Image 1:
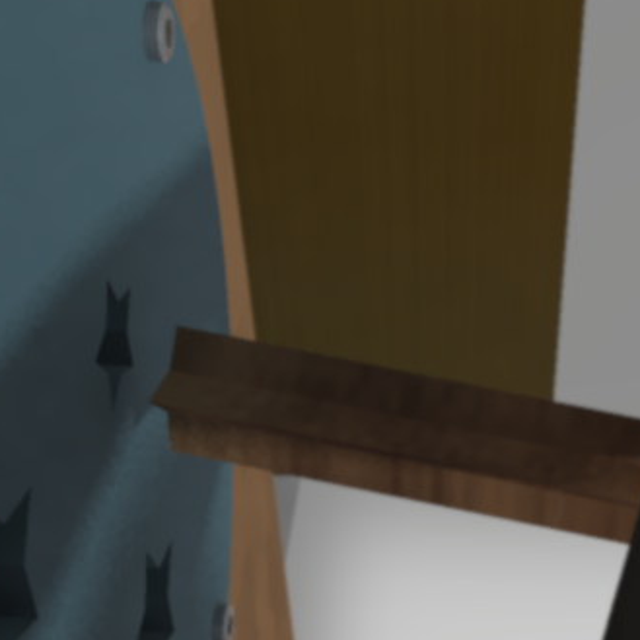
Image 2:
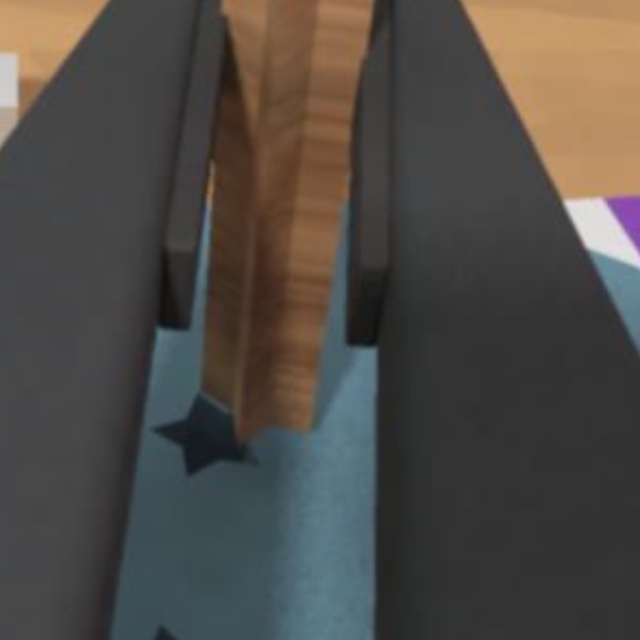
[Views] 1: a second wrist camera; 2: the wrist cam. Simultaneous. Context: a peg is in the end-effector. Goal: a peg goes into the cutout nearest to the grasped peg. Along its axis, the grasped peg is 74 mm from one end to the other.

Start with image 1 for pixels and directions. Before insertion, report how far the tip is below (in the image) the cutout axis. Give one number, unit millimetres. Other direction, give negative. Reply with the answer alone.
3.8
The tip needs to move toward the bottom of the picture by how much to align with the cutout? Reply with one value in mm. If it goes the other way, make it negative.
-3.8
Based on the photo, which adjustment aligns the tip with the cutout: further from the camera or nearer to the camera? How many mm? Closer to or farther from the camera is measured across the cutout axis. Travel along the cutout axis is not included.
nearer, 3.5 mm
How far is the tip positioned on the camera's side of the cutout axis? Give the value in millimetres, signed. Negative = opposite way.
-3.5
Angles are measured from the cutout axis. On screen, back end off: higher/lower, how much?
Lower, 8°
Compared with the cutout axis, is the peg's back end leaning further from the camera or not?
no
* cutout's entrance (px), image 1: (116, 341)
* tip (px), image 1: (184, 383)
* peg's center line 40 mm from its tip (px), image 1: (569, 461)
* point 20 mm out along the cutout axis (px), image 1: (329, 353)
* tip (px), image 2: (261, 396)
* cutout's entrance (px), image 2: (212, 434)
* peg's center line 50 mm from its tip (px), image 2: (293, 97)
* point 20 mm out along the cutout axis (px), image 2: (226, 295)
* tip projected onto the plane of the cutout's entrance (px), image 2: (257, 434)
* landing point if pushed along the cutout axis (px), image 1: (124, 380)
